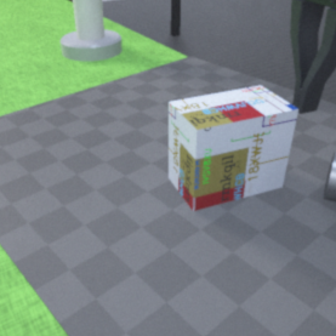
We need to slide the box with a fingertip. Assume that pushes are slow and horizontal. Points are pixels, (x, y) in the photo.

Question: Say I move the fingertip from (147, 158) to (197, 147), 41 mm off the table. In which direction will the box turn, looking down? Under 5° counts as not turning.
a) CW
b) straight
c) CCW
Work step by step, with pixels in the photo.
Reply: In the photo, it goes mostly right.
The center of mass is at (228, 146). Projected to the push's height, it's at (229, 136).
The push's line passes through the center of mass.
Pushing right, through the center of mass, slides it with almost no turn.
Answer: b
